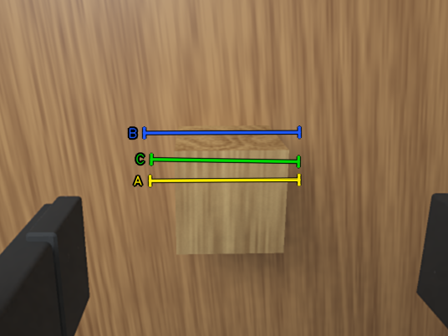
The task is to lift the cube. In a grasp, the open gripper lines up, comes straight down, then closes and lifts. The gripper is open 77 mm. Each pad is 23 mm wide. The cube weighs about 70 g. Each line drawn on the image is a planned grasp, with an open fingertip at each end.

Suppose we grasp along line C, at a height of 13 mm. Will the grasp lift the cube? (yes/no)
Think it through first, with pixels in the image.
Open fingertips: [151, 159] and [298, 161]
Way in: clear.
The fingers overlap it by 36 mm from their tips.
Width at the pads: 49 mm
Once gripped, the pads press on it head-on.
Weight: about 70 g
Center of mass: [226, 184], 9 mm horizontally from the middle of where it's gripped
The pads can hold that.
Answer: yes
